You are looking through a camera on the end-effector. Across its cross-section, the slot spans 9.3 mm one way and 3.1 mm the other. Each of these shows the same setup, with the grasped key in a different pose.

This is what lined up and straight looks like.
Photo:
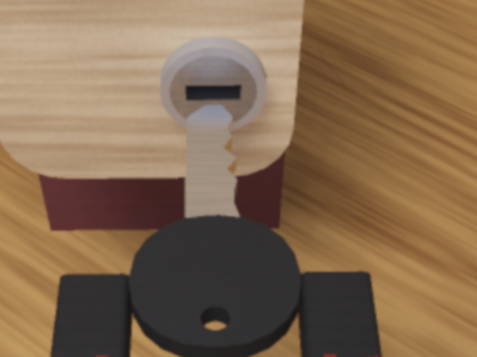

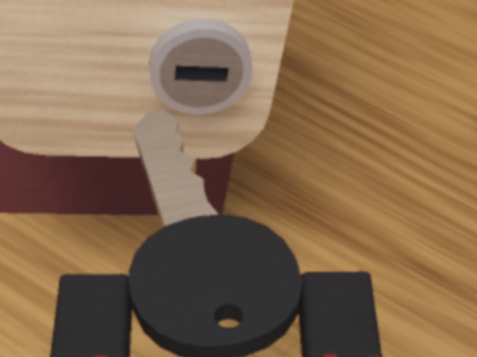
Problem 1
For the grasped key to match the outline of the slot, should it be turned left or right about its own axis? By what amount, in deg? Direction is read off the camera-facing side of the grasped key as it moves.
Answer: Right, 7 deg
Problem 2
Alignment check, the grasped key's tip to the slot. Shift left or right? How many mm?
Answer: Right, 9 mm
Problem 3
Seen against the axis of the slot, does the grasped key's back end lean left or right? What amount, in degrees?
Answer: Right, 9 deg
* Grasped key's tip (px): (155, 117)

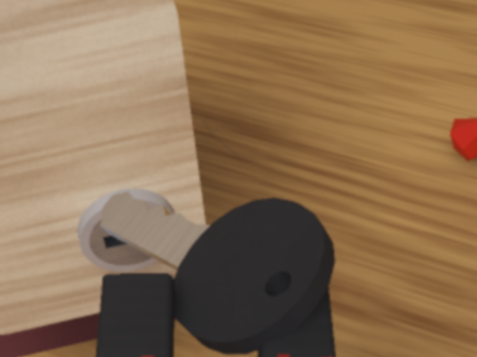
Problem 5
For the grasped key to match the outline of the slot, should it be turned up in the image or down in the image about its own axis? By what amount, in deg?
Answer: Up, 24 deg
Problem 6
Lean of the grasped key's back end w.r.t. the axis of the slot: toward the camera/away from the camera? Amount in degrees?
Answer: Toward, 20 deg
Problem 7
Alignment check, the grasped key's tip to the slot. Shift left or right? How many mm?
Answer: Right, 2 mm
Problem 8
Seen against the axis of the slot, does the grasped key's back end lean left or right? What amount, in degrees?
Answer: Right, 27 deg
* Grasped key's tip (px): (111, 205)

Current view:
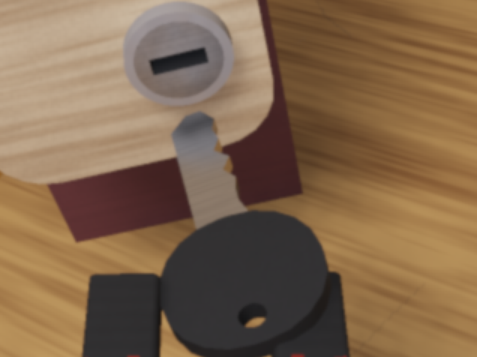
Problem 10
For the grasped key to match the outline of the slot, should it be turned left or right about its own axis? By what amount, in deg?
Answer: Right, 3 deg
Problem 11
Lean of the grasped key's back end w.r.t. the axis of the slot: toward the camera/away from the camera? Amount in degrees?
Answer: Toward, 1 deg
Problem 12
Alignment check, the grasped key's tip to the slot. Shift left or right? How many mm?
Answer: Left, 2 mm
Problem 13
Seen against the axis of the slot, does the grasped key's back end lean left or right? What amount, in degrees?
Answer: Right, 7 deg
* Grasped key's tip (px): (194, 119)

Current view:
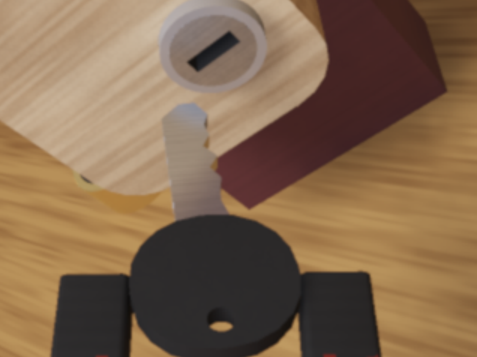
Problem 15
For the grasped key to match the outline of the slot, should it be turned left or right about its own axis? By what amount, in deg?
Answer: Left, 39 deg
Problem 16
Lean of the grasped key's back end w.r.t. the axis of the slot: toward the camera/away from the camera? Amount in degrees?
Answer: Toward, 2 deg
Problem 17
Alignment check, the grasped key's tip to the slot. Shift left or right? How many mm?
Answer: Right, 5 mm
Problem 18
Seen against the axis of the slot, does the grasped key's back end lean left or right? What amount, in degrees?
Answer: Right, 3 deg
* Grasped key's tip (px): (186, 109)
